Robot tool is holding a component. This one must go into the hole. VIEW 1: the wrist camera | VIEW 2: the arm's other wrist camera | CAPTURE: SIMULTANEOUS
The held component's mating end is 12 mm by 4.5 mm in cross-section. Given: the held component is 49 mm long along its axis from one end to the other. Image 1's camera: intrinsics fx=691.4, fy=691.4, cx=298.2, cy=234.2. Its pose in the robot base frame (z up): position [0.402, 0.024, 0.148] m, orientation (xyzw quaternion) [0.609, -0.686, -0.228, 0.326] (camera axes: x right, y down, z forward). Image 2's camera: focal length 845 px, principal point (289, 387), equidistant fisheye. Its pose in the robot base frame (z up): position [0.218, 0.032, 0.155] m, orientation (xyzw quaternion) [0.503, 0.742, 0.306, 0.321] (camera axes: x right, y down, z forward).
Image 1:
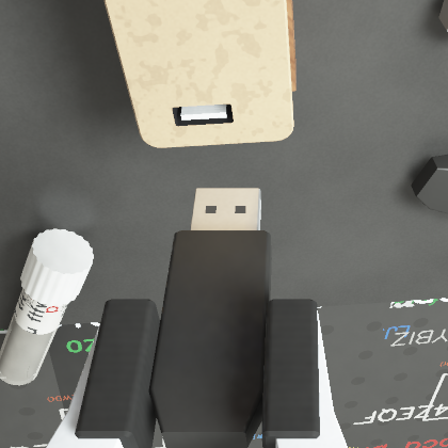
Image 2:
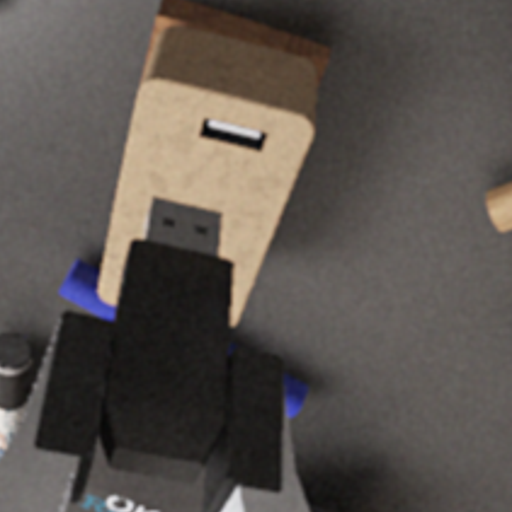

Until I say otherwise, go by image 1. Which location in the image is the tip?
(228, 196)
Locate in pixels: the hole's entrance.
(203, 115)
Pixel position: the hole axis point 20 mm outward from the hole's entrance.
(197, 178)
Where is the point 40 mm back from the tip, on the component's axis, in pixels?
(210, 386)
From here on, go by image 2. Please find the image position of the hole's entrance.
(233, 135)
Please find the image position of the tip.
(184, 212)
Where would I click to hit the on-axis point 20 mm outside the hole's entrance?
(222, 205)
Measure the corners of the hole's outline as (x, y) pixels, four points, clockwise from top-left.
(203, 117), (268, 133), (261, 152), (198, 137)
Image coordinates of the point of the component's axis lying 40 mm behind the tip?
(161, 412)
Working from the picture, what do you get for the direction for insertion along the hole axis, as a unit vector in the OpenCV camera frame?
[0.04, -0.81, 0.59]
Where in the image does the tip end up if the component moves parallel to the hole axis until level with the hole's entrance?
(202, 124)
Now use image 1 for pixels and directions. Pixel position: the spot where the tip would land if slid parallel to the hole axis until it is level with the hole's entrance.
(232, 116)
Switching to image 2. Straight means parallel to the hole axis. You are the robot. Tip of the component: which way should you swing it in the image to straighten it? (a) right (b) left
a
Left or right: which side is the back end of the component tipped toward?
Right
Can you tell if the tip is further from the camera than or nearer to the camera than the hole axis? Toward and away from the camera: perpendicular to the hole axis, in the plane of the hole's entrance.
Nearer
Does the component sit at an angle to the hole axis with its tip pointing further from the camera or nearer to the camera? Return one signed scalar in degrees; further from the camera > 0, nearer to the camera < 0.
+1
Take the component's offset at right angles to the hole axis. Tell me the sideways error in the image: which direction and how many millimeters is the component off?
Left, 6 mm
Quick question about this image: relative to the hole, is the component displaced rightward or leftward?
It's displaced leftward.
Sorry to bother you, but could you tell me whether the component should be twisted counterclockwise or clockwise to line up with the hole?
Counterclockwise
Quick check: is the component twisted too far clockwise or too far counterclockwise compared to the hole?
clockwise
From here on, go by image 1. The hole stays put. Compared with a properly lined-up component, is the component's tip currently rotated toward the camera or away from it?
The tip is rotated 2° toward the camera.
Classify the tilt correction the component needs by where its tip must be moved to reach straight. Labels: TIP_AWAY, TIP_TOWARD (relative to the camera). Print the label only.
TIP_AWAY
